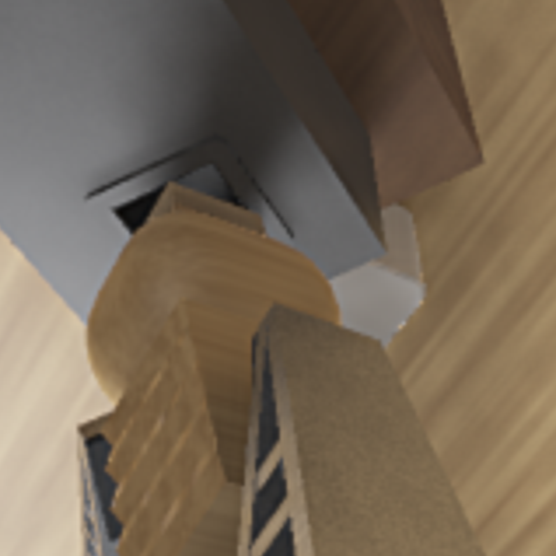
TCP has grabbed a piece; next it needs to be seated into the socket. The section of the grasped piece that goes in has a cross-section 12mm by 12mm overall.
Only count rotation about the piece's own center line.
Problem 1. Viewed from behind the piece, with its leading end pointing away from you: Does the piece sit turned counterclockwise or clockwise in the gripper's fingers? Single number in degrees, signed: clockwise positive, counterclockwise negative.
4
